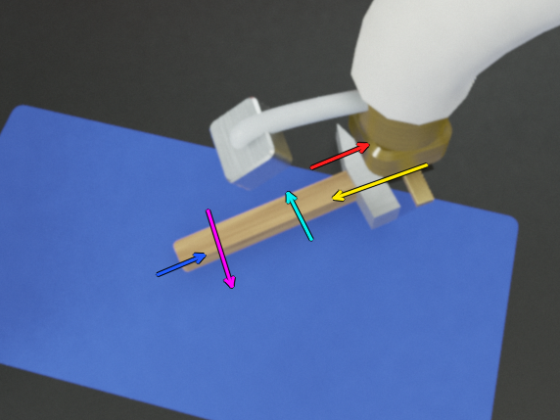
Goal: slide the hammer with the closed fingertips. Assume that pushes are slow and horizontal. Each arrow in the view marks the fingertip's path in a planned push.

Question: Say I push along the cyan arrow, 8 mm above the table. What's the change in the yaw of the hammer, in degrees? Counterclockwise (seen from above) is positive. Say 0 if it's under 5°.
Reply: -33
